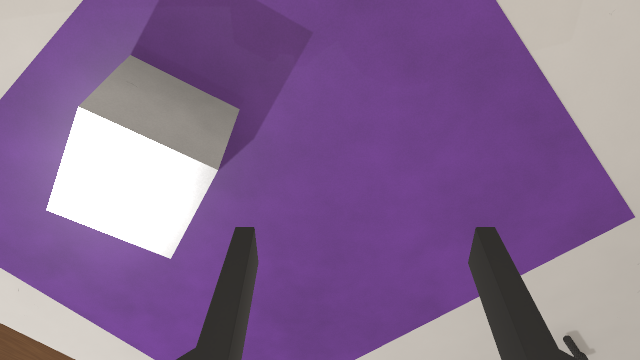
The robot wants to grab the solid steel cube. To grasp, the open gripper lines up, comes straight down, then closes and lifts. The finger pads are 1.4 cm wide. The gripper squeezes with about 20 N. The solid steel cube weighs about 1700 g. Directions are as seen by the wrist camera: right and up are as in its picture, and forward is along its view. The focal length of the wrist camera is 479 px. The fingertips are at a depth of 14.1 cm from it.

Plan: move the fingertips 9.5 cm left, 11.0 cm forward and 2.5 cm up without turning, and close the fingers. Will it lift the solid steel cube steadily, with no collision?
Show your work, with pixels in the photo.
Open fingertips: [103, 168] and [223, 168]
Their height above the table: 2.1 cm
Way in: a finger hits the solid steel cube at [66, 200].
Answer: No.

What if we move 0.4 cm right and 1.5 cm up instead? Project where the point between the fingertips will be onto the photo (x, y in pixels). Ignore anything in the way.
[378, 193]

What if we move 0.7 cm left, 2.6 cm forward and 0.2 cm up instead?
[337, 228]
